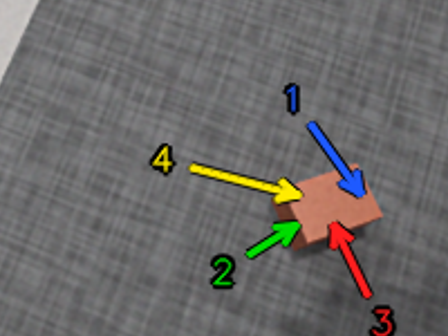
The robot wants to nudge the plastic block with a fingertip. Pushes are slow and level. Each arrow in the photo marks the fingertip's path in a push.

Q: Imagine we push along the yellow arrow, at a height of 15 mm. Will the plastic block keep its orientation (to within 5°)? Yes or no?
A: Yes
